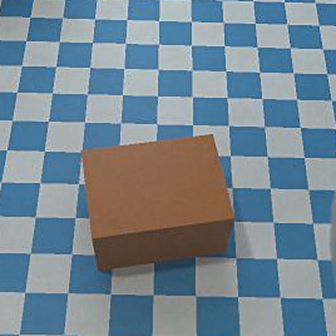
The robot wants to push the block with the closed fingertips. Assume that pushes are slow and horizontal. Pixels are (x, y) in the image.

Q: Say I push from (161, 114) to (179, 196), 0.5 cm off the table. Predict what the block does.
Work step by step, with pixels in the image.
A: In the image, it goes mostly down.
The center of mass is at (155, 202). Projected to the push's height, it's at (154, 216).
The push's line passes right of the center of mass.
Pushing down, right of the center of mass, turns it clockwise.
Answer: It slides, and turns clockwise by about 30° (seen from above).
